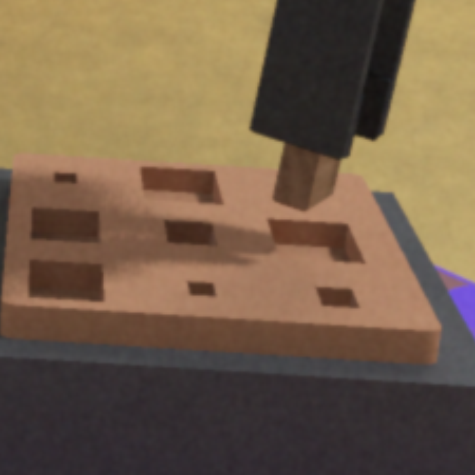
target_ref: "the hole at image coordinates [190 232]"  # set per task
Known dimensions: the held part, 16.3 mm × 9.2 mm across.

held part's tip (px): x=302, y=200
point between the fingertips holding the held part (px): x=316, y=135
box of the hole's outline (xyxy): [163, 219, 217, 246]
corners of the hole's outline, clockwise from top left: x=163, y=219, x=212, y=222, x=217, y=246, x=167, y=242
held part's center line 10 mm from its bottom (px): x=310, y=161
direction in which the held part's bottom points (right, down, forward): [-0.15, 0.91, 0.38]
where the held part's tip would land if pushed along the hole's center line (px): x=297, y=245
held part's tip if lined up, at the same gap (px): x=194, y=187

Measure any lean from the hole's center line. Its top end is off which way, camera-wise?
Toward the camera.

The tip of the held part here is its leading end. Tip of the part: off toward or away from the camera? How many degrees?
Away, 3.9°

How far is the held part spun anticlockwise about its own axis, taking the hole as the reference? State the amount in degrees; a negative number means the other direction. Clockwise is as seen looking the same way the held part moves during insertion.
-28.8

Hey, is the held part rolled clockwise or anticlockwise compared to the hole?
clockwise

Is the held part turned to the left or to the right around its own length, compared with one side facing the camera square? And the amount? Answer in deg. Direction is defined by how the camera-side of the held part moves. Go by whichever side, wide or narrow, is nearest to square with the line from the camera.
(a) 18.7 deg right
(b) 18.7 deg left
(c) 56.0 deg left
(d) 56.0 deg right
b

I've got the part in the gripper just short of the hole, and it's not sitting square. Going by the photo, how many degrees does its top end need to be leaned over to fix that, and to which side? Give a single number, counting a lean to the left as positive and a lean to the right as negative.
6.2°
